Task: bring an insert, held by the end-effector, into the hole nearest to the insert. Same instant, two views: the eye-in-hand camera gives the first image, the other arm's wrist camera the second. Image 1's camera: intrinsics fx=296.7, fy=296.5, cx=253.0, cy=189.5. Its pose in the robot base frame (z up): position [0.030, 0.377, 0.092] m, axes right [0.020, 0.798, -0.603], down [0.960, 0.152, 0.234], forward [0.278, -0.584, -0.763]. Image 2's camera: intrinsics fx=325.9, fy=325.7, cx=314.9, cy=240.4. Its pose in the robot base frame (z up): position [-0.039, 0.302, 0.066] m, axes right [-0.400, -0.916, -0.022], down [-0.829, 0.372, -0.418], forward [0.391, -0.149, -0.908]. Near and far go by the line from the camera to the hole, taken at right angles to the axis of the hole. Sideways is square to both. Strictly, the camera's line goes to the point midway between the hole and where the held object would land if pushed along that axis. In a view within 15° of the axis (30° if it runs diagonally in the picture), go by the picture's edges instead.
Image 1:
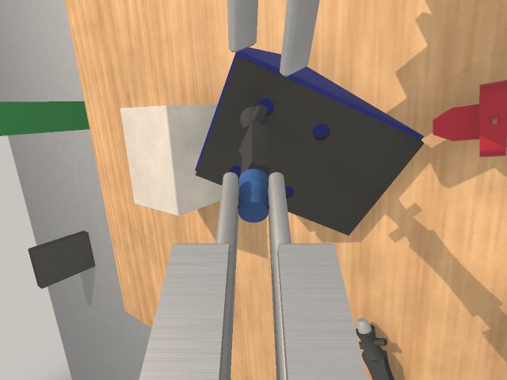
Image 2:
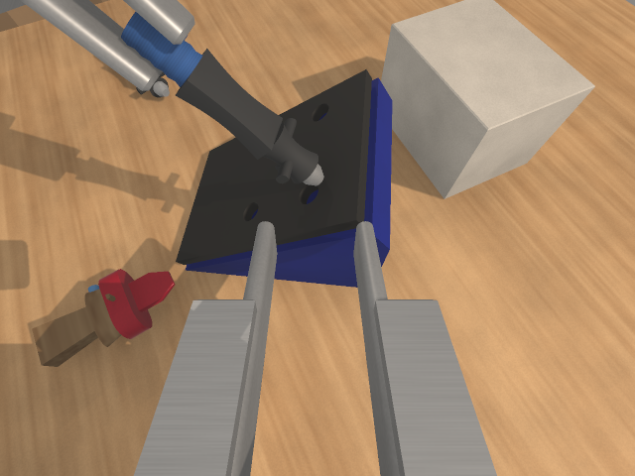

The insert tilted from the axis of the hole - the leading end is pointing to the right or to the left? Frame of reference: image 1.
Left
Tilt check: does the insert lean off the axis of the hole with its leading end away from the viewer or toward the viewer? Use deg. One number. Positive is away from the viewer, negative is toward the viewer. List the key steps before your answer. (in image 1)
If it were straight, the insert would be seen about 19° from end-on
It's seen about 28° from end-on
Its tail end leans 28 - 19 = 9° away from the viewer, so its leading end points toward the viewer
=> -9
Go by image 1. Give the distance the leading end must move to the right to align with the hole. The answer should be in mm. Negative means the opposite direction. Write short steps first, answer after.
Leading end at [253, 111], hole at [265, 107]
Gap along the axis ≈ 0.7 mm
Pushed straight in, it lands at [253, 111]
Its miss has a component of 10.6 px to the left
Scale that way ≈ 1.76 px/mm
Offset = 10.6 / 1.76 = 6.0 mm
=> 6.0
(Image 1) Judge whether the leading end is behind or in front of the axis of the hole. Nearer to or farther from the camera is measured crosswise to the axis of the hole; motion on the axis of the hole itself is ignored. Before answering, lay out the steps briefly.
Image 1: leading end at [253, 111], hole at [265, 107]
Image 2: leading end at [318, 180], hole at [308, 193]
Let g be the gap along the axis, d the offset away from image 1's camera, and s the offset to the right in image 1
s ≈ -6.0 mm
In image 1 it looks 3.4 mm out along the axis: 0.3 g + 0.95 d + 0.05 s = 3.4
In image 2 it looks 0.1 mm out along the axis: 0.78 g + 0.51 d + 0.38 s = 0.1
Solving: g = 0.6 mm, d = 3.7 mm
=> Behind
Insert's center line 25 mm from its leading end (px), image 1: [253, 135]
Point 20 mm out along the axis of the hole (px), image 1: [263, 120]
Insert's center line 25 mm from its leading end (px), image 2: [273, 141]
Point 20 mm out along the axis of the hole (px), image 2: [276, 167]
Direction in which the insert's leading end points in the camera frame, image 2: [0.68, 0.47, 0.56]
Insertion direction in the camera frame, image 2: [0.59, 0.39, 0.71]
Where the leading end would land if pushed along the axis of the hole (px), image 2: [319, 181]
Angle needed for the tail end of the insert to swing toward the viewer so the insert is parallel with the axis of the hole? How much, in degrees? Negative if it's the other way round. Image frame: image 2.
11
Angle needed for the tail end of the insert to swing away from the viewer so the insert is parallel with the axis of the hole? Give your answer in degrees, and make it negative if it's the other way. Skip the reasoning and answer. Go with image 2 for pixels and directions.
-11
